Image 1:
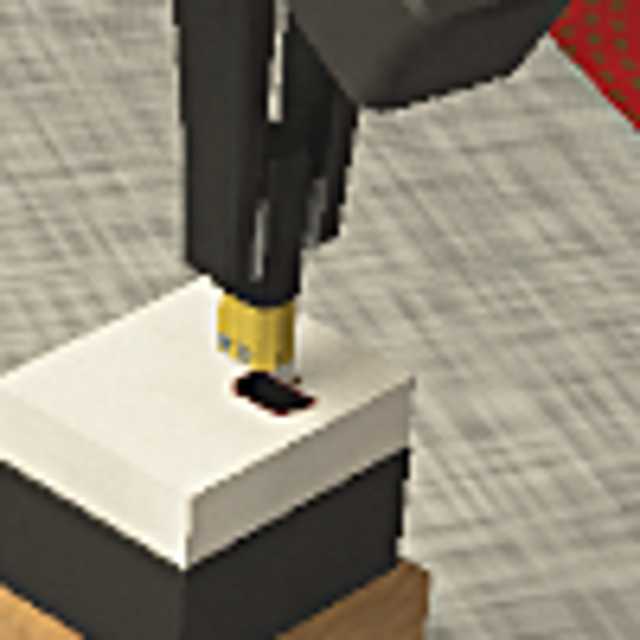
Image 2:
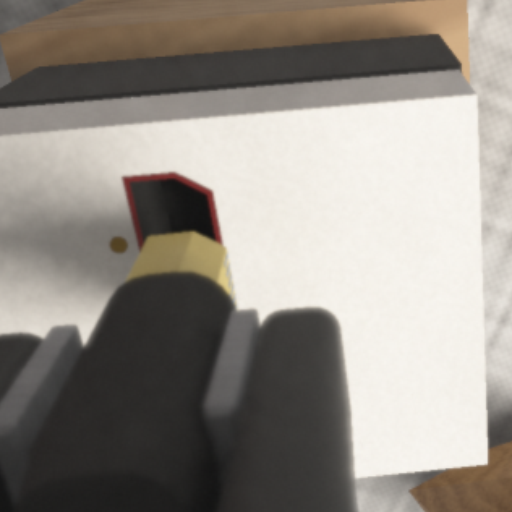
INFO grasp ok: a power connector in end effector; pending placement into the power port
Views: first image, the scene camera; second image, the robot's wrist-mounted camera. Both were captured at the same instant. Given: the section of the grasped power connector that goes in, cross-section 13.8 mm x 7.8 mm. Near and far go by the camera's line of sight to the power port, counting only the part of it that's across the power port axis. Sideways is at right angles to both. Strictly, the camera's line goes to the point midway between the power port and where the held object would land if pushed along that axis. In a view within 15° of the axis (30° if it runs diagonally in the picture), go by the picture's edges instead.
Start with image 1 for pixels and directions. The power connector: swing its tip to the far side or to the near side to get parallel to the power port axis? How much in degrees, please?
2 degrees to the near side
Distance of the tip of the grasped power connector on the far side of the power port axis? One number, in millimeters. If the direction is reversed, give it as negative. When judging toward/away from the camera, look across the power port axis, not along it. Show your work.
Image 1: tip at (250, 353), power port at (270, 394)
Image 2: tip at (198, 291), power port at (179, 238)
Let g be the gap along the axis, d the offset away from image 1's camera, and s the offset to the right in image 1
s ≈ -4.3 mm
In image 1 it looks 7.0 mm out along the axis: 0.85 g + 0.53 d = 7.0
In image 2 it looks 4.4 mm out along the axis: 0.39 g + 0.88 d - 0.26 s = 4.4
Solving: g = 8.2 mm, d = 0.1 mm
So: 0.1
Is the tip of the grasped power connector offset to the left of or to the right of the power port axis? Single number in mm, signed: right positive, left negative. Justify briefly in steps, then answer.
Tip at (250, 353), power port at (270, 394)
Gap along the axis ≈ 8.3 mm
Pushed straight in, it lands at (247, 392)
Its miss has a component of 23.5 px left
Scale that way ≈ 5.48 px/mm
Offset = 23.5 / 5.48 = 4.3 mm
So: -4.3
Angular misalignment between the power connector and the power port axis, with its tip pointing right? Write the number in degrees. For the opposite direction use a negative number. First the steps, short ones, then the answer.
Tip at (250, 353)
30 mm back along its center line: (261, 210)
If it were straight, that would be at (261, 207)
The difference has a component of 0.4 px left
At about 5.7 px/mm, that's 0.4 / 5.7 = 0.1 mm
Its rear end leans asin(0.1 / 30) = 0° that way
So: 0
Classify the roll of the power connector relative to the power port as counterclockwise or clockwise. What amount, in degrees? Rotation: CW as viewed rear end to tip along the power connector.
0 degrees
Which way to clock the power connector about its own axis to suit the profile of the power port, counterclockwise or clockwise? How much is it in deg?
0 degrees
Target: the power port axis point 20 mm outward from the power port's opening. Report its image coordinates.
(278, 299)
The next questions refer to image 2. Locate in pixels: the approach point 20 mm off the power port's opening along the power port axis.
(145, 313)
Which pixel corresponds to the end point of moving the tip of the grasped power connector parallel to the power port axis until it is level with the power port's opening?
(208, 262)
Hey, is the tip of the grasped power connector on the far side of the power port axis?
Yes
